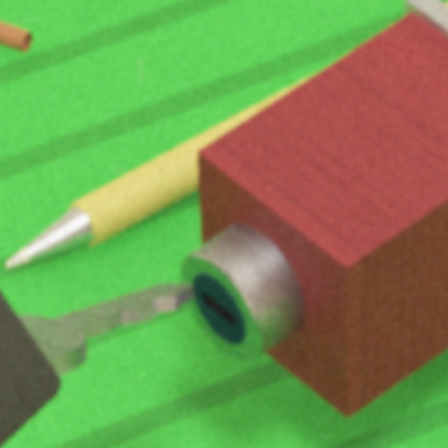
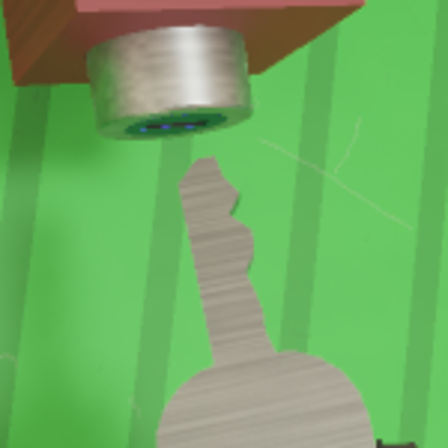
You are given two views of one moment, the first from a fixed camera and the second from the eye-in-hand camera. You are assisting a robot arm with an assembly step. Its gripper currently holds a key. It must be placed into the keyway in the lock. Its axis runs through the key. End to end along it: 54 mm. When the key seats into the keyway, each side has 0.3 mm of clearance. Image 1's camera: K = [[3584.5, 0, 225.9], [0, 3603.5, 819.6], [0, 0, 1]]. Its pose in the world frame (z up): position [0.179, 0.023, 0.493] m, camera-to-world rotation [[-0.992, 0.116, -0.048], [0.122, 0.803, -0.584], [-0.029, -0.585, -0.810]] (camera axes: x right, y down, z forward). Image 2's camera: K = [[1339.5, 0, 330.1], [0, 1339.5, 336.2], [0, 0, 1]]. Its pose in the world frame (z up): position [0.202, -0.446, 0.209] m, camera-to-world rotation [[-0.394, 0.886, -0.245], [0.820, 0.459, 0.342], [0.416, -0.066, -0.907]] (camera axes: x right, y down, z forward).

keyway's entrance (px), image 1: (219, 309)
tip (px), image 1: (188, 291)
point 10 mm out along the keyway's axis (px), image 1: (176, 337)
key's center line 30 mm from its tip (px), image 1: (51, 335)
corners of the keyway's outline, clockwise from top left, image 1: (202, 289), (235, 316), (235, 328), (202, 301)
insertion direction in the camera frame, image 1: [0.75, -0.55, 0.37]
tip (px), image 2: (206, 161)
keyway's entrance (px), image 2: (176, 124)
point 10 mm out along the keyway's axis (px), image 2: (186, 197)
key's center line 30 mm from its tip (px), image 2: (251, 379)
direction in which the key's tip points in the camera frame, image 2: [-0.21, -0.93, 0.29]
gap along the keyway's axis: 6.8 mm
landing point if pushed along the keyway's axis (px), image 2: (198, 109)
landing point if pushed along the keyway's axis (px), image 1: (217, 271)
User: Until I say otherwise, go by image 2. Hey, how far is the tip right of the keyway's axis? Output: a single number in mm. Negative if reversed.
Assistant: 3.2
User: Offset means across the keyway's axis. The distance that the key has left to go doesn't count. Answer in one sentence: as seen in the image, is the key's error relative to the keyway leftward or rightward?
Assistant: Its error is rightward.
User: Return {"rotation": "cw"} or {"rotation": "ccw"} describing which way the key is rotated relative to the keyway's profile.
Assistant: {"rotation": "ccw"}
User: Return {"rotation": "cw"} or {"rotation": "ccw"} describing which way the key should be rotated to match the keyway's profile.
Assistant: {"rotation": "cw"}
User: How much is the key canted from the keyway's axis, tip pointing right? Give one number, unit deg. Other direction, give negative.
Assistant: -3
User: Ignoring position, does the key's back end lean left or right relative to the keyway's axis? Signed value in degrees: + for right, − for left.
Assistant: 3
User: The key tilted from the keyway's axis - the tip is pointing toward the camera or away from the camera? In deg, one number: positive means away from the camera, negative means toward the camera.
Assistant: 17
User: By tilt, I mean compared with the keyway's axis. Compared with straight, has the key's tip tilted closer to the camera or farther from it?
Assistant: Farther from the camera.
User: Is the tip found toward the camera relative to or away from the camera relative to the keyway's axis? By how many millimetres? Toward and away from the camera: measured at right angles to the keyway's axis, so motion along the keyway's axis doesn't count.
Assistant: toward, 8.7 mm
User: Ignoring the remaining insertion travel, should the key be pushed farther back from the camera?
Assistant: Yes.
